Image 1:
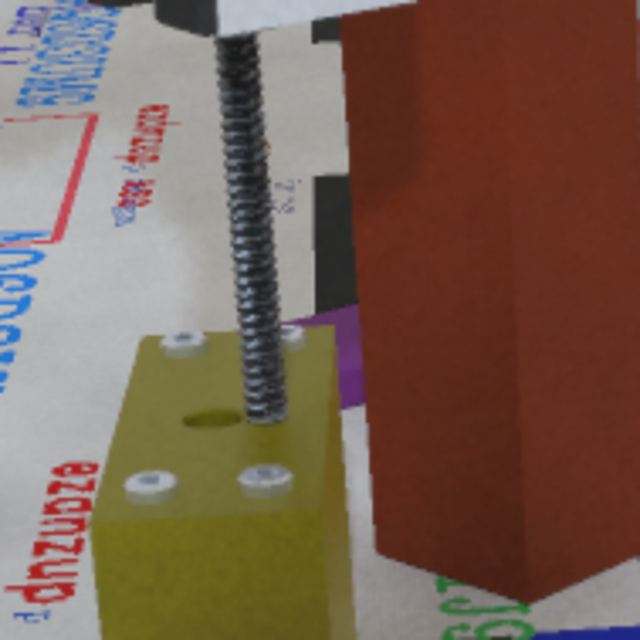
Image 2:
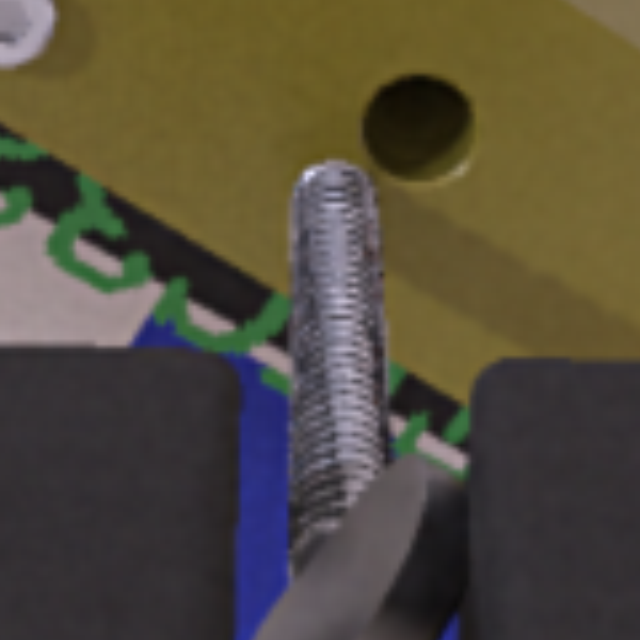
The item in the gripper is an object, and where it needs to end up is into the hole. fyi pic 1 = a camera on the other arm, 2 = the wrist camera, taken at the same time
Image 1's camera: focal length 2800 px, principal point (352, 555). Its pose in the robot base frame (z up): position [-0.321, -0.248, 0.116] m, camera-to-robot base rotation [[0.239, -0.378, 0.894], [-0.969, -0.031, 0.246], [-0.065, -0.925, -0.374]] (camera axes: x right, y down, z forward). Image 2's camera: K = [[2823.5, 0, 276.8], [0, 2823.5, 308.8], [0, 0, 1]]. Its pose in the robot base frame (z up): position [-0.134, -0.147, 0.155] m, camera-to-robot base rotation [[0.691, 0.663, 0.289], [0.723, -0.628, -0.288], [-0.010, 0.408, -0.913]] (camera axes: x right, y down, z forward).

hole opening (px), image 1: (213, 418)
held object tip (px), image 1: (267, 418)
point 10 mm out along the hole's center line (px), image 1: (204, 309)
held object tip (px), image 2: (335, 198)
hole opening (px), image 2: (419, 131)
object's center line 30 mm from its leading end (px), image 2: (342, 509)
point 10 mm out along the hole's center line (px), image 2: (428, 214)
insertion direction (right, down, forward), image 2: [0.01, -0.41, 0.91]
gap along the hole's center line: 0.2 mm
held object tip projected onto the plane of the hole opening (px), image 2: (335, 197)
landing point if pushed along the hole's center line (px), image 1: (267, 420)
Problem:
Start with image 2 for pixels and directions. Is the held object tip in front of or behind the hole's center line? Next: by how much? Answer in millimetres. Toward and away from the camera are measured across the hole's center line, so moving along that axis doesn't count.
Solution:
behind, 3.0 mm
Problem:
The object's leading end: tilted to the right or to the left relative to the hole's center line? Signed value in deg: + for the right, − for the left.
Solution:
0
